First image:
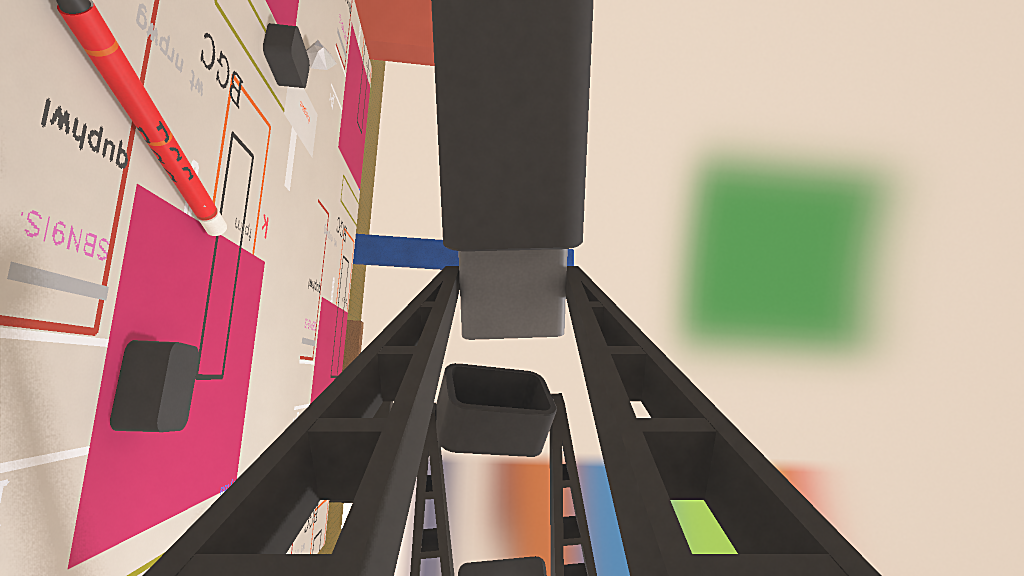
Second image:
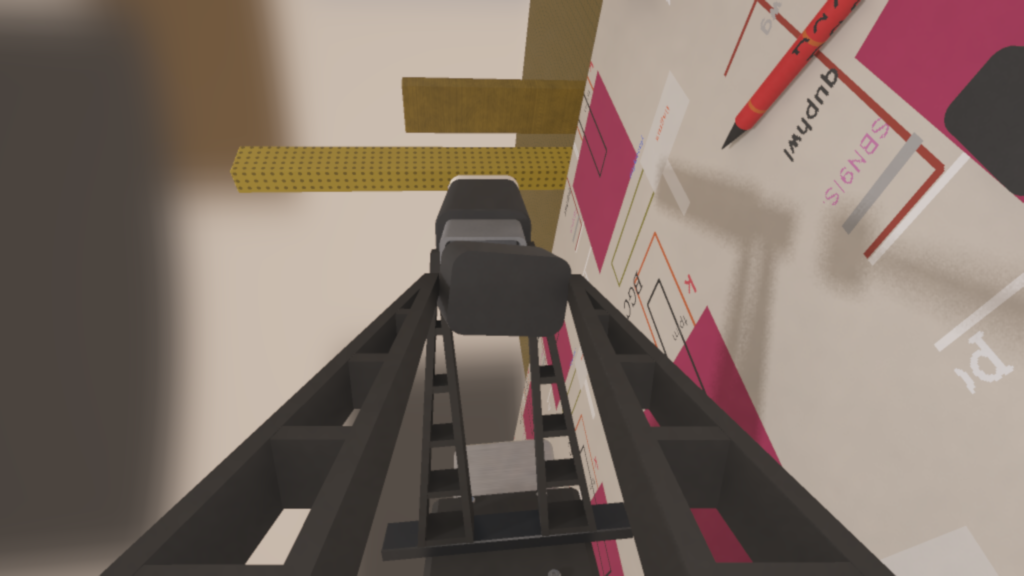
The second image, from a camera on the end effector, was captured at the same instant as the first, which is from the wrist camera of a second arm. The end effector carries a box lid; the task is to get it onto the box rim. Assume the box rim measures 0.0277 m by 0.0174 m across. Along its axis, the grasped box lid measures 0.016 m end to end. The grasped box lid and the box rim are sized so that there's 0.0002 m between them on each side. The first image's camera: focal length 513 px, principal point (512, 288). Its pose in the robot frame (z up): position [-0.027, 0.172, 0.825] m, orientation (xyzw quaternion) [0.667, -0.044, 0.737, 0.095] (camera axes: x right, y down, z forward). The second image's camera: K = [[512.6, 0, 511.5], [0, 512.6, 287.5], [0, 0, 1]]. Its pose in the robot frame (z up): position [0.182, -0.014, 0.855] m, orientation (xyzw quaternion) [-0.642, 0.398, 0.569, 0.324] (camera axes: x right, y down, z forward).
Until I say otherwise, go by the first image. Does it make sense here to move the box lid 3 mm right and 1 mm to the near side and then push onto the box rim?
Not yet. Tilt the box lid's rear end 15° right and 4° to the near side, pivoting on its leading end. Twist it 8° counterclockwise, as seen from its rear end. Then make that move, and guide it straight on.
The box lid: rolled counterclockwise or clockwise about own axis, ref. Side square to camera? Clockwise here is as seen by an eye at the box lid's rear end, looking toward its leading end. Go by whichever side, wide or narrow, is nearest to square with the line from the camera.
clockwise
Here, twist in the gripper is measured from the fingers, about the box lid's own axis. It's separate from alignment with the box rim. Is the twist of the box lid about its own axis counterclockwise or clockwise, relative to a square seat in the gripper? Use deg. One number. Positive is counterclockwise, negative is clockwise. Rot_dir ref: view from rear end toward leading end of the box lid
-7
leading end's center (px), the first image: (500, 387)
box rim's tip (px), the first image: (511, 325)
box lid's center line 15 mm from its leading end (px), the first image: (488, 427)
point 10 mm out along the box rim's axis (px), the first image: (511, 357)
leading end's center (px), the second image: (494, 281)
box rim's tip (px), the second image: (483, 263)
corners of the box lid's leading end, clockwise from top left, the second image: (442, 238), (552, 247), (541, 319), (435, 316)
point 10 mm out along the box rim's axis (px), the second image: (483, 273)
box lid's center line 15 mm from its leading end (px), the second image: (510, 295)
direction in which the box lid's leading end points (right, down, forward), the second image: [-0.30, -0.25, 0.92]
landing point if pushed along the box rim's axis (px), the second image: (493, 260)
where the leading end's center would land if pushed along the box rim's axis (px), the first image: (499, 324)
